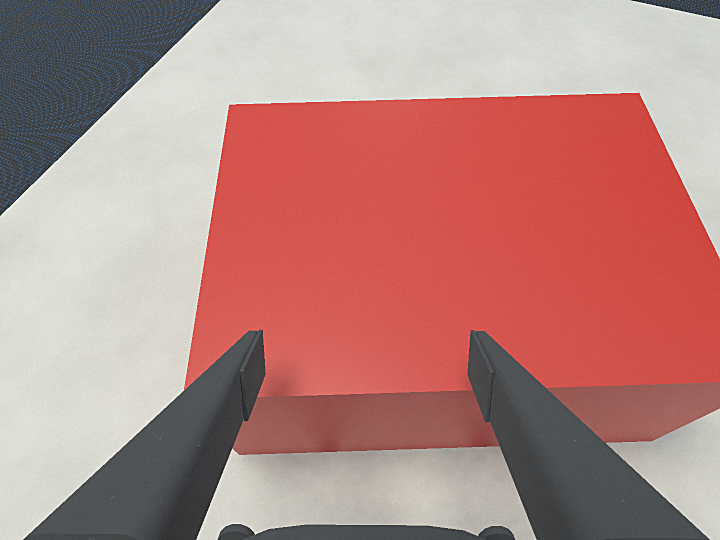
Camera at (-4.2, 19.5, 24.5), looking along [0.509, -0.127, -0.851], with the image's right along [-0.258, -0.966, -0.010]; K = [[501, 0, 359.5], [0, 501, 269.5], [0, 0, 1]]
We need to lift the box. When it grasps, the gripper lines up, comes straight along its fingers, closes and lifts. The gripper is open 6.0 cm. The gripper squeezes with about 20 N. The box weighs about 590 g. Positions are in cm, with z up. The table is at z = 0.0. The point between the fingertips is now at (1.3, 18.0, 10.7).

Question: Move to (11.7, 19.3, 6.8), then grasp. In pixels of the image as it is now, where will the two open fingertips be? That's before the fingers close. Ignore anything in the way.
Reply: (214, 189) and (343, 188)

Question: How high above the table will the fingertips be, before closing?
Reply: 6.8 cm

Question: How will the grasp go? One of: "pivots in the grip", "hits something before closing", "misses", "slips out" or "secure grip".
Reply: hits something before closing

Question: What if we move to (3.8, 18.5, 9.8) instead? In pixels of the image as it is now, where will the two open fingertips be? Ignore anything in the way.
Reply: (240, 299) and (420, 299)

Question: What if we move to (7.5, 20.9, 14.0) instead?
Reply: (112, 144) and (315, 144)

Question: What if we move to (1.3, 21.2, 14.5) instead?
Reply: (90, 321) and (361, 322)

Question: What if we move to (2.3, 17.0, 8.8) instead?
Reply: (298, 341) and (475, 341)

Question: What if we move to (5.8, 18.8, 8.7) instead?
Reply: (232, 270) and (393, 270)

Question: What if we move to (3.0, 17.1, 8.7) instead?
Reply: (293, 325) and (465, 325)

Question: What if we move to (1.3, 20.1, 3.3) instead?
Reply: (245, 433) and (389, 433)

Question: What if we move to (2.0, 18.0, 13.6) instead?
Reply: (240, 283) and (478, 283)
